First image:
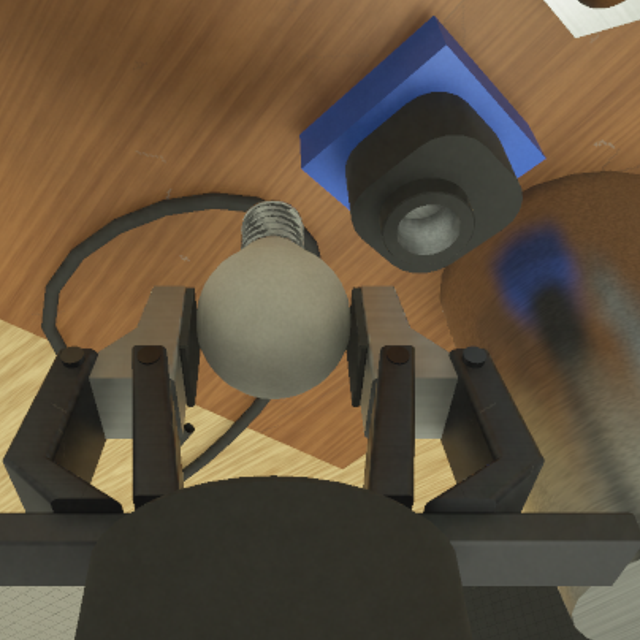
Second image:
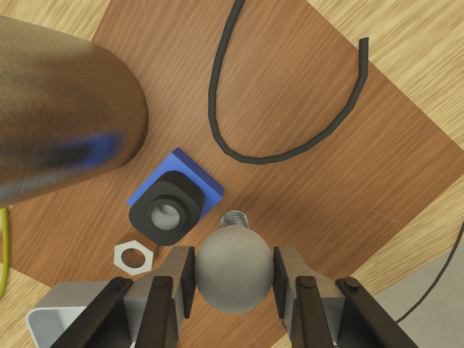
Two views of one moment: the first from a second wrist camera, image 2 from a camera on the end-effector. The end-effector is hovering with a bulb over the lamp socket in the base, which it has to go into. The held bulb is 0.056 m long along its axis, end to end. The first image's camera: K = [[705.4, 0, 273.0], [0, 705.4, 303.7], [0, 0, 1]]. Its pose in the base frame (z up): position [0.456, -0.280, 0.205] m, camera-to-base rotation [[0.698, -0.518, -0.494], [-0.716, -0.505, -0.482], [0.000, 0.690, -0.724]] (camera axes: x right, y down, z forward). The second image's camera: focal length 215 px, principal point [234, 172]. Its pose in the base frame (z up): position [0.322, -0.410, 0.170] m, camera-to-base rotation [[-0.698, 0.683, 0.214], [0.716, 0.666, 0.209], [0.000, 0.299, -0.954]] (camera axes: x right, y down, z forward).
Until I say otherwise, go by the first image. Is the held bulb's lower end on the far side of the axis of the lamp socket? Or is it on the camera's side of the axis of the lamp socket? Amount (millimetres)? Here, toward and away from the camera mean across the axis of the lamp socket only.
10 mm to the camera's side

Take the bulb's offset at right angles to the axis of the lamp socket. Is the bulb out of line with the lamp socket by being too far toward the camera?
Yes

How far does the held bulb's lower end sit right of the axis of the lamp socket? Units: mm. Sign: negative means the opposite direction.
-42
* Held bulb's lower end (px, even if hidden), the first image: [272, 224]
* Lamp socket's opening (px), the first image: [428, 230]
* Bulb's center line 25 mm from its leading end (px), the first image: [273, 283]
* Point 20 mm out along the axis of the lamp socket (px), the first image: [440, 278]
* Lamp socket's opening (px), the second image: [165, 217]
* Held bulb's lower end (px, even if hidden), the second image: [234, 221]
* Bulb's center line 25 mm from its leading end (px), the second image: [234, 247]
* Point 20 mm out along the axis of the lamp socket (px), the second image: [154, 236]
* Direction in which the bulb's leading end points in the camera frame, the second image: [0.01, -0.32, 0.95]
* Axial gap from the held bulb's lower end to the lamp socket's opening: 0 mm
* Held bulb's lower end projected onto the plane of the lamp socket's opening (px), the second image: [234, 221]
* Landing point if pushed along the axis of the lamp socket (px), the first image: [272, 223]
